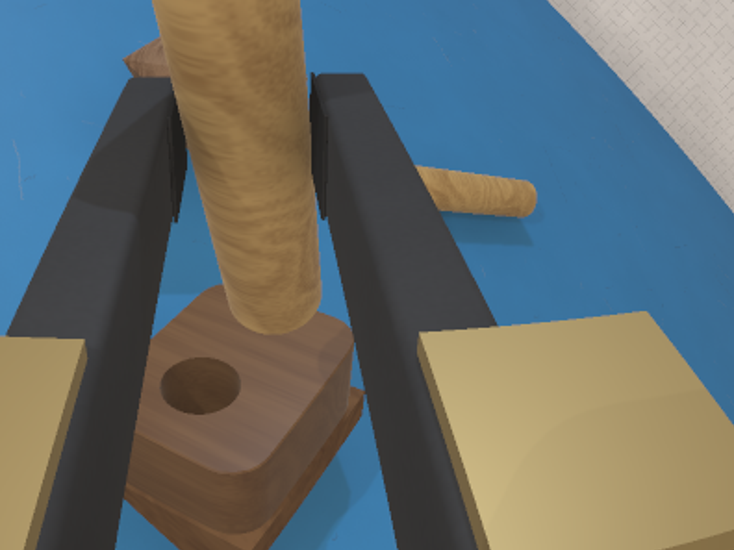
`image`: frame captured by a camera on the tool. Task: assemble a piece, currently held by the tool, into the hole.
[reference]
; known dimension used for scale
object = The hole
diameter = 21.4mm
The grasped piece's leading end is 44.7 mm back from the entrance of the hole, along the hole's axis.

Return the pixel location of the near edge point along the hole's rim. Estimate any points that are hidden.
(200, 414)
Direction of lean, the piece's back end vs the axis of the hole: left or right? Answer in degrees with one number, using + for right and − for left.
-6
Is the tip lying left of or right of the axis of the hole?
Right
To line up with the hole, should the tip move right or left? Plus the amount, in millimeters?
17.9 mm left
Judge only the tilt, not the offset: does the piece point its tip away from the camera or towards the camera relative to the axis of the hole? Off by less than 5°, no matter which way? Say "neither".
Away
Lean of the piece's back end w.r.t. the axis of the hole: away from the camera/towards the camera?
Towards
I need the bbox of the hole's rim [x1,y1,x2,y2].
[159, 357, 240, 414]
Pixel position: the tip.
(274, 293)
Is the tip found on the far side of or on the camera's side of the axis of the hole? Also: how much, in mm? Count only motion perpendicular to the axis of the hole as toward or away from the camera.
17.5 mm to the camera's side
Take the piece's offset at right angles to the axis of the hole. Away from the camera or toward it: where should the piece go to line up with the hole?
Away from it
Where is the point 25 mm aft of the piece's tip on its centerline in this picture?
(262, 221)
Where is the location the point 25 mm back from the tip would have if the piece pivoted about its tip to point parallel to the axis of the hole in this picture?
(275, 190)
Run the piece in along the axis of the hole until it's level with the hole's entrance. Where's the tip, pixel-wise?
(273, 432)
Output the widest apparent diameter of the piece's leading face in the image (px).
94
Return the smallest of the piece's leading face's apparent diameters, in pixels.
79
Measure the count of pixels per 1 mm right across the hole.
3.8
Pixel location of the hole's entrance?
(200, 384)
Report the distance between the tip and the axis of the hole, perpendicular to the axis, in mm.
25.1
